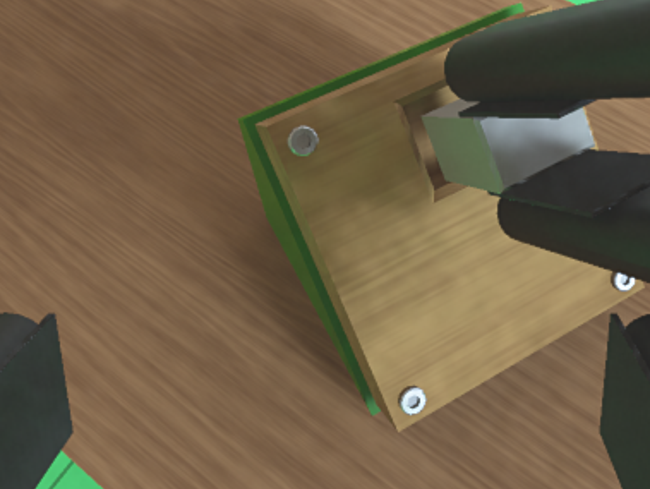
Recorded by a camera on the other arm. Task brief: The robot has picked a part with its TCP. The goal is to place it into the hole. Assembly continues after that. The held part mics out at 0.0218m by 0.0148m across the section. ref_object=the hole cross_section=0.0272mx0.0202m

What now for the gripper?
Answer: It's lined up and straight, so slide it straight in.
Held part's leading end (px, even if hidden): [474, 128]
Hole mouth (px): [474, 124]
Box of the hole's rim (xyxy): [405, 59, 538, 191]
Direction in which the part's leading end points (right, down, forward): [-0.34, -0.07, 0.94]
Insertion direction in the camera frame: [-0.34, -0.07, 0.94]
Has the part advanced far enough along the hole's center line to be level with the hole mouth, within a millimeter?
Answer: No
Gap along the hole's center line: 3.7 mm
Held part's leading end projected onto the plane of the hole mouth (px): [467, 127]
